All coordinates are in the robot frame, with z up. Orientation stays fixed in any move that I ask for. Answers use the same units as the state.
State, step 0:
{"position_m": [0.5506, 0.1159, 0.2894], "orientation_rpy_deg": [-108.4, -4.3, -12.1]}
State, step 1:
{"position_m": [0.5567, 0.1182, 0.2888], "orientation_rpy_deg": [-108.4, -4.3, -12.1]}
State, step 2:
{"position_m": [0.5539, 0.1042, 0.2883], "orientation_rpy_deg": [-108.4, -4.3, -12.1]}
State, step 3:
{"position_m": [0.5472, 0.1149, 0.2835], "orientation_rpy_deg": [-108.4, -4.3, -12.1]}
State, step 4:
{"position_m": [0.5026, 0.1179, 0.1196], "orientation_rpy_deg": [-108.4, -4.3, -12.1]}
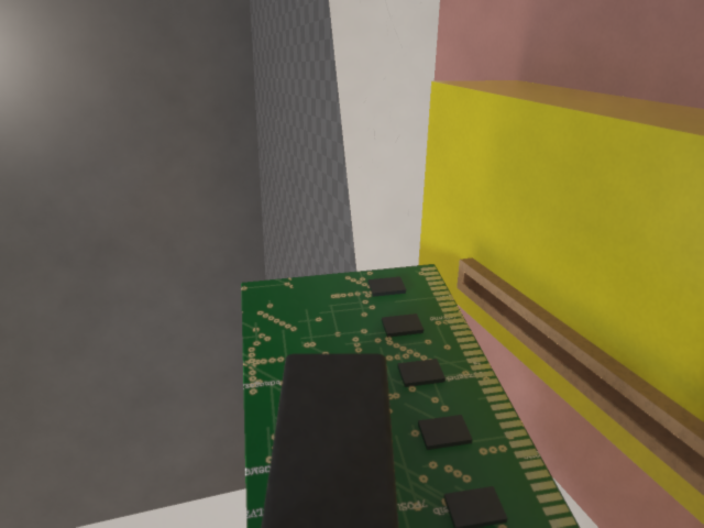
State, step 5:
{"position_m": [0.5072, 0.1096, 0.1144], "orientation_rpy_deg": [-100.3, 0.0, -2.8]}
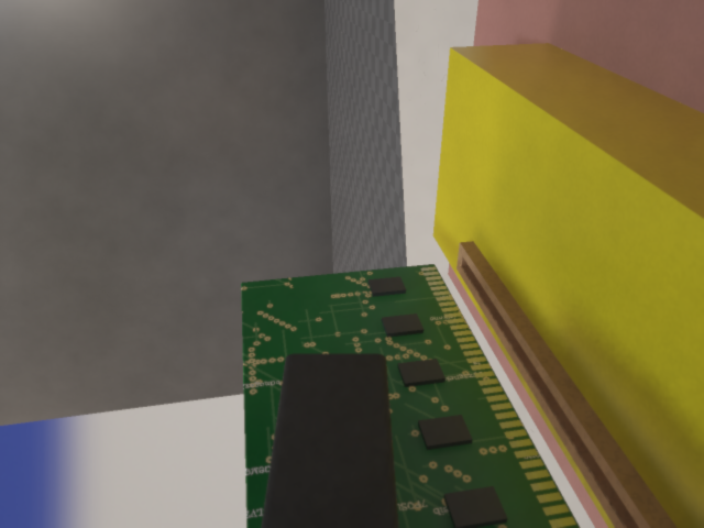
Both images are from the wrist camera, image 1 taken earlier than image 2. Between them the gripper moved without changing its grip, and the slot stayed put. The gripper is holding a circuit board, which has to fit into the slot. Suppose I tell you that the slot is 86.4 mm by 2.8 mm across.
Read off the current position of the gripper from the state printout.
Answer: [0.5072, 0.1096, 0.1144]
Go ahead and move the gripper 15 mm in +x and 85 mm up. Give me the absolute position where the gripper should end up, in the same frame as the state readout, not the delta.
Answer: [0.5222, 0.1096, 0.1994]
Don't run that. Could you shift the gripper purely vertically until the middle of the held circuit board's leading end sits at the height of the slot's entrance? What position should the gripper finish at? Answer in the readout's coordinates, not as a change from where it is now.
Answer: [0.5072, 0.1096, 0.1074]
